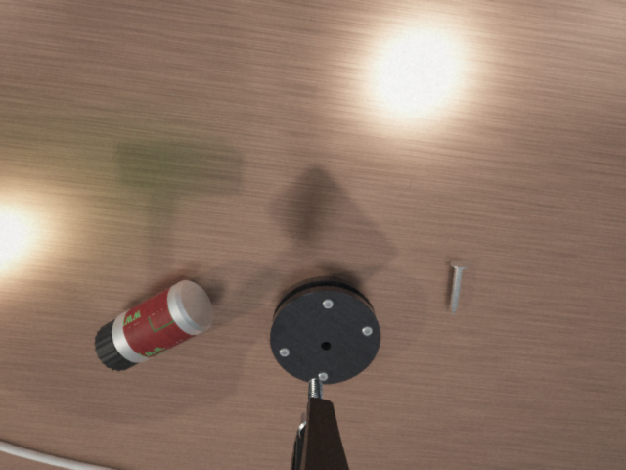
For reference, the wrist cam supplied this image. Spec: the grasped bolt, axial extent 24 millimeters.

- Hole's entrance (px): [326, 345]
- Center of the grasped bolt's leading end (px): [315, 383]
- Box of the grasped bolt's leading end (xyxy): [308, 377, 322, 389]
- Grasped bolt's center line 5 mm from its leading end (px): [315, 392]
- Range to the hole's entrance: 20.8 cm
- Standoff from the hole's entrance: 55.1 mm
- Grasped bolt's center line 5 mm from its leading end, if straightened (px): [315, 392]
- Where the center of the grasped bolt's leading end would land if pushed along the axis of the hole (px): [313, 311]
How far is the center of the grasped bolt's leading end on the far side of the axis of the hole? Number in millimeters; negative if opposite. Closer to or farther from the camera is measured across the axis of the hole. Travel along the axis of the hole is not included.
-24.3
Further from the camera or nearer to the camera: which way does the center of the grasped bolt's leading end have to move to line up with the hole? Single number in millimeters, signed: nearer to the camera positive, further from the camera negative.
-24.3
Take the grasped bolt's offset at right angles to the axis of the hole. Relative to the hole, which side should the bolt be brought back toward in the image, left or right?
Right
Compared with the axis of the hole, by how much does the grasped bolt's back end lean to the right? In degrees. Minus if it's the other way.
-1.8
